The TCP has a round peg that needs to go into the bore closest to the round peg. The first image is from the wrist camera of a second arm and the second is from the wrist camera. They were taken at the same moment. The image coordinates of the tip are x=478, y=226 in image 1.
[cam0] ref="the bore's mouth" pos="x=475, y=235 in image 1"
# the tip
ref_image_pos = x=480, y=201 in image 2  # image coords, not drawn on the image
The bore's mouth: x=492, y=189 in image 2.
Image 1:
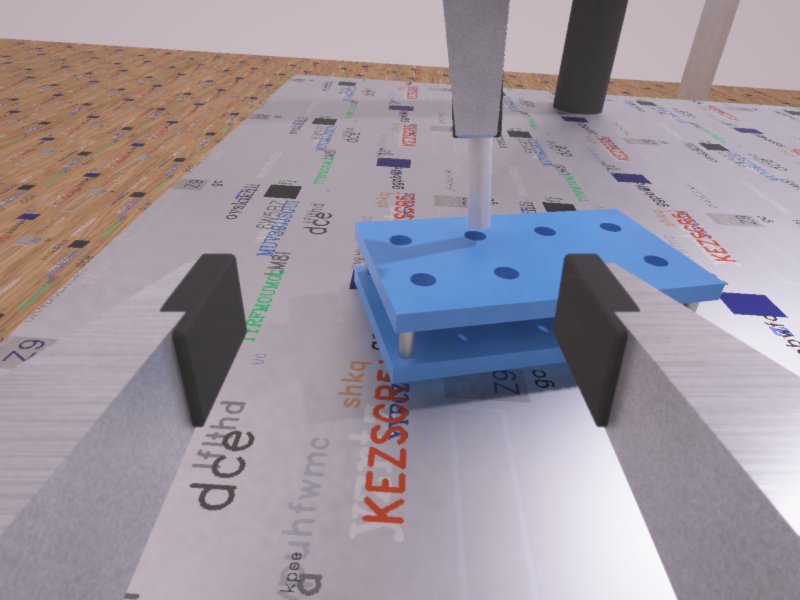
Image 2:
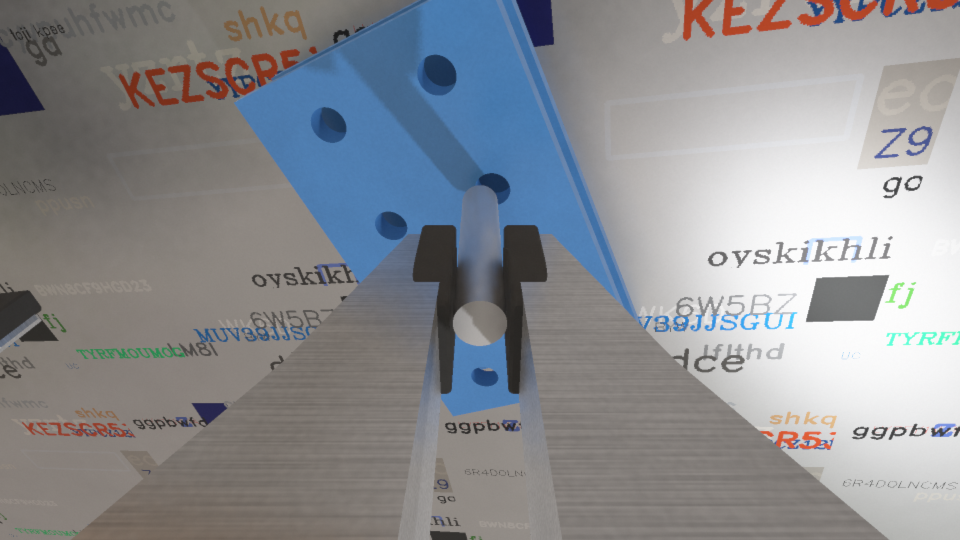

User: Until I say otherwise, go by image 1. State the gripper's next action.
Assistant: Tilt the round peg's tail end 7° right and 8° closer to the camera, pivoting on its tip. Move the round peg 0.9 mm left and 2.4 mm farther from the camera. Then guide it straight in.
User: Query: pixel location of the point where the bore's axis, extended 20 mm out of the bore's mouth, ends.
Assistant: x=482, y=185
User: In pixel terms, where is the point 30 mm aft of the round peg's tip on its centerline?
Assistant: x=479, y=144
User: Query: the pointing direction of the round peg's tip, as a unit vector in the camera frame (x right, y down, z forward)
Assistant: [0.04, 0.92, 0.39]
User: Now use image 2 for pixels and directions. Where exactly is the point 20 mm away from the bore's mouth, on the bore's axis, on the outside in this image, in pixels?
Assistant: x=481, y=231
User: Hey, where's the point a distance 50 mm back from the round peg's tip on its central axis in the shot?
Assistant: x=480, y=317
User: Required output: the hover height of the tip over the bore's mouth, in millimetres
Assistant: 5.0 mm
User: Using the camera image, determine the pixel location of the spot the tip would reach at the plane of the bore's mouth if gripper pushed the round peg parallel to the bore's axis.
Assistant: x=482, y=192
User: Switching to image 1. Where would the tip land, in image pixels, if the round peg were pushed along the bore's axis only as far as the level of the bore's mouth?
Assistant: x=477, y=238
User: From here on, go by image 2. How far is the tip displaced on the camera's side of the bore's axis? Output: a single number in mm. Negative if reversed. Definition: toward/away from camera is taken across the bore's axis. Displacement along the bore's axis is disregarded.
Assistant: -1.4
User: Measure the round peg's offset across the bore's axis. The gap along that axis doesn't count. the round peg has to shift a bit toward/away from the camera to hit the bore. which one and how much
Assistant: toward, 1.4 mm
